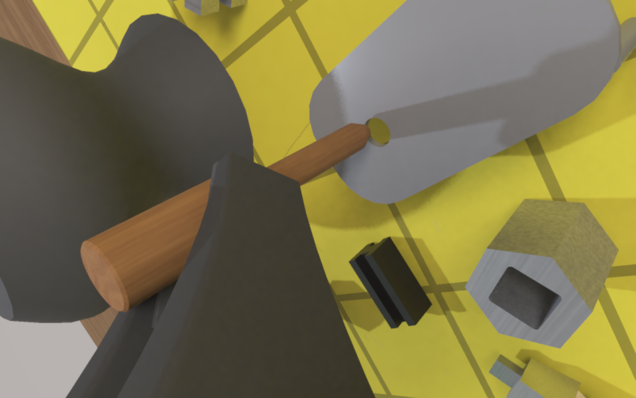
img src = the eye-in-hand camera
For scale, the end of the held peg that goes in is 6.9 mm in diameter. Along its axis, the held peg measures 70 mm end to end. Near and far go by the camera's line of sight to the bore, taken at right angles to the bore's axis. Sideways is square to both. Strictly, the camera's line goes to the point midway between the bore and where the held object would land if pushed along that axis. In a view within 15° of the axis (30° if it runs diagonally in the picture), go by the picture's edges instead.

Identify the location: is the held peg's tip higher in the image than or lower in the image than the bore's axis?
Higher
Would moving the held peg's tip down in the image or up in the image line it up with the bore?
Down
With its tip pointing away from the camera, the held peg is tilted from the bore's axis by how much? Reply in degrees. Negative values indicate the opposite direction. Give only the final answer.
-1
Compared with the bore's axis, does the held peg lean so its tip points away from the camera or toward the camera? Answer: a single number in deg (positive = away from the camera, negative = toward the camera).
-1
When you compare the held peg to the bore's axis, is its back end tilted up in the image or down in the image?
Up
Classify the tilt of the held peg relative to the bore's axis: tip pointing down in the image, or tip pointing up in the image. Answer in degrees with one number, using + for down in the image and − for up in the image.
3
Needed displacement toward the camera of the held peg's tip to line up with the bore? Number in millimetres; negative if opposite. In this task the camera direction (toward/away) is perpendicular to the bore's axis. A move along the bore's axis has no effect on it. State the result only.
2.3
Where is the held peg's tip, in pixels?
(365, 131)
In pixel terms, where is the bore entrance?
(376, 132)
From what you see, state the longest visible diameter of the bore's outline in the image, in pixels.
31 px
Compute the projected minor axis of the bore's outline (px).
24 px
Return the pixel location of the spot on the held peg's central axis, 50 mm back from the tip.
(202, 222)
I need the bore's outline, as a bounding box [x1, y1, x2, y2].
[363, 117, 390, 146]
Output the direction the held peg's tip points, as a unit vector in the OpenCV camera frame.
[0.65, -0.42, 0.64]
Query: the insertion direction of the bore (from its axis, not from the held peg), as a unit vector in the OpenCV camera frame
[0.61, -0.45, 0.65]
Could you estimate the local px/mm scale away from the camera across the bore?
3.2
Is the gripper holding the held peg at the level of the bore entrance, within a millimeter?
Yes
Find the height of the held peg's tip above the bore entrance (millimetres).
0.7 mm
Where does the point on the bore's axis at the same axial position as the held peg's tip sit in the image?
(375, 133)
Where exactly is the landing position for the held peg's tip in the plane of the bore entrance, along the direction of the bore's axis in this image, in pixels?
(366, 130)
